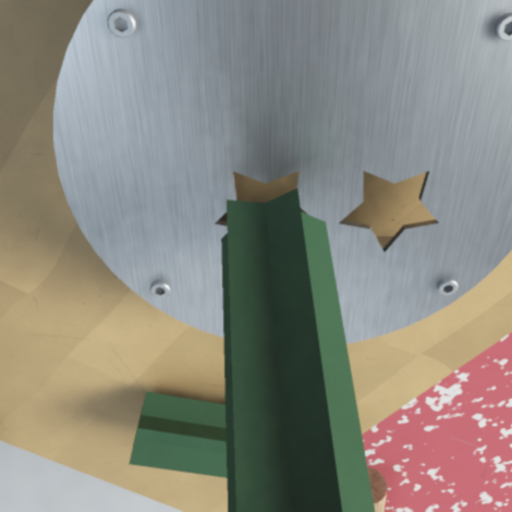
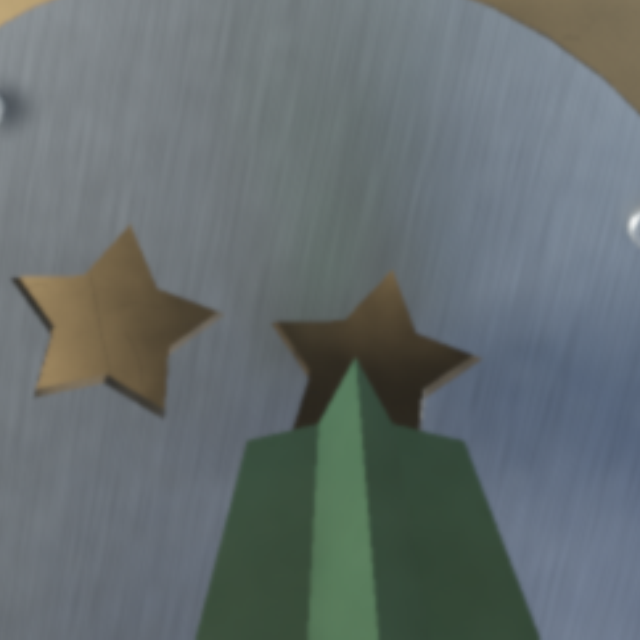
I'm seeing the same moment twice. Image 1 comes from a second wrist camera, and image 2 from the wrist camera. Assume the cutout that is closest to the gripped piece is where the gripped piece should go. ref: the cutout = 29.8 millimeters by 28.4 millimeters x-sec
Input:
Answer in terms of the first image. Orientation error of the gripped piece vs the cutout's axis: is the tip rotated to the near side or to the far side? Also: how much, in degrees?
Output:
21° to the near side

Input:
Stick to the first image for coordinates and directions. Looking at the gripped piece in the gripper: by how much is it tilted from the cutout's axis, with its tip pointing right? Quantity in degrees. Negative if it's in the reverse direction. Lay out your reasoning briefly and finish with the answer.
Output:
Tip at [270, 220]
50 mm back along its center line: [289, 428]
If it were straight, that would be at [272, 383]
The difference has a component of 18.9 px right
At about 5.38 px/mm, that's 18.9 / 5.38 = 3.5 mm
Its back end leans asin(3.5 / 50) = 4° that way, so its tip points left
Final answer: -4

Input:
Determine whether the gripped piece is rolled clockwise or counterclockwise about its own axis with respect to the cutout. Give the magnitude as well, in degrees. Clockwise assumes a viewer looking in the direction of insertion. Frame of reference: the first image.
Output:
11° counterclockwise

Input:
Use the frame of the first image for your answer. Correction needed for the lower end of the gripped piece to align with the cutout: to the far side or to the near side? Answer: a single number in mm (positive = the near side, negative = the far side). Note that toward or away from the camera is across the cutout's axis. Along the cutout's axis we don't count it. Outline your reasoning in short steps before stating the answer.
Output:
The first image: tip at [270, 220], cutout at [265, 209]
The second image: tip at [355, 478], cutout at [370, 371]
Let g be the gap along the axis, d the offset away from the first image's camera, and s the offset to the right in the first image
s ≈ 1.2 mm
In the first image it looks 2.9 mm out along the axis: 0.54 g + 0.84 d - 0.01 s = 2.9
In the second image it looks 12.6 mm out along the axis: 0.55 g - 0.81 d - 0.2 s = 12.6
Solving: g = 14.6 mm, d = -5.9 mm
Final answer: -5.9
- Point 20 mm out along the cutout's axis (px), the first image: [265, 252]
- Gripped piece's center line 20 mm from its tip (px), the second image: [358, 530]
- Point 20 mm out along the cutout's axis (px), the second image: [375, 467]
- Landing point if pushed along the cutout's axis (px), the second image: [353, 408]
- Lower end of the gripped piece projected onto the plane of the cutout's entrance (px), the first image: [269, 191]
